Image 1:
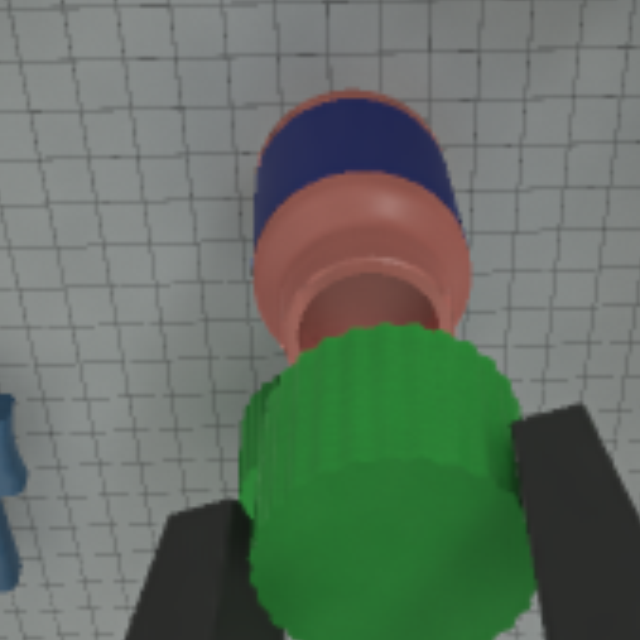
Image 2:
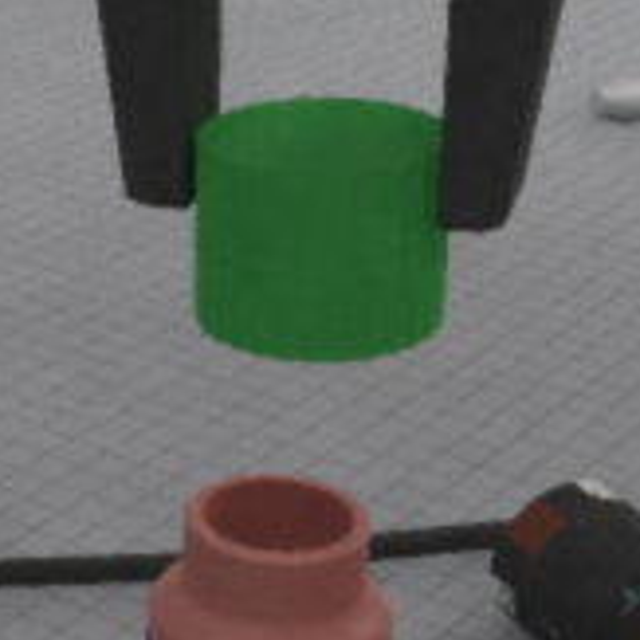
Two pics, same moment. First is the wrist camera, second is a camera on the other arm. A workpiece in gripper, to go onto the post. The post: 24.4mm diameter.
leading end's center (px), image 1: (392, 432)
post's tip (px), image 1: (369, 336)
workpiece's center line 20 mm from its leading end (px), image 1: (396, 548)
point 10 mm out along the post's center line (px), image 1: (374, 376)
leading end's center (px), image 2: (318, 314)
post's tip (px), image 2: (277, 515)
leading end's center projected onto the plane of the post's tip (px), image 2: (300, 506)
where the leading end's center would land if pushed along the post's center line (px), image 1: (376, 312)
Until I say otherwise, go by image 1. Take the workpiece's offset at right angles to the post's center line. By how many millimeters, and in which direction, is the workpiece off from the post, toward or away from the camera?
3.7 mm toward the camera
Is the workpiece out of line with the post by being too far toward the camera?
Yes
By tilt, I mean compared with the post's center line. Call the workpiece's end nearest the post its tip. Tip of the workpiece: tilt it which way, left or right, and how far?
3° to the left
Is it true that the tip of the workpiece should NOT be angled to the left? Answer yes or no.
no
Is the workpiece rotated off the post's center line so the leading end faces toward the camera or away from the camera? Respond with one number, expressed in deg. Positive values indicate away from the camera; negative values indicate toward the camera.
-1
